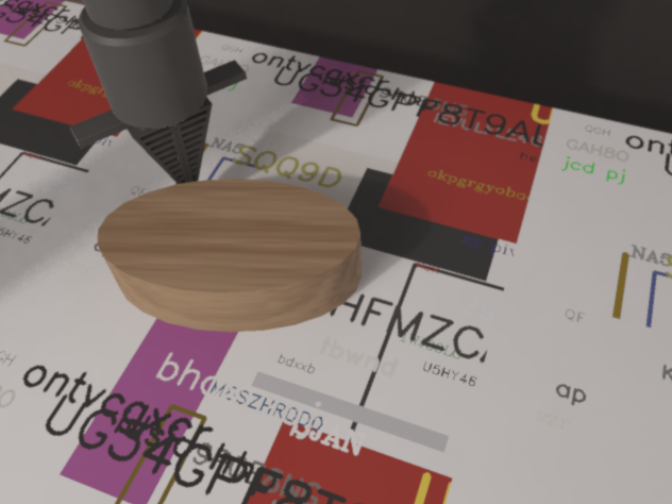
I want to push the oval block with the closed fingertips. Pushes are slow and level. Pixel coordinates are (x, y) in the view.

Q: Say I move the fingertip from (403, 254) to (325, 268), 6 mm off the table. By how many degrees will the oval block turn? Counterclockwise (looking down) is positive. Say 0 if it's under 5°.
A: 0
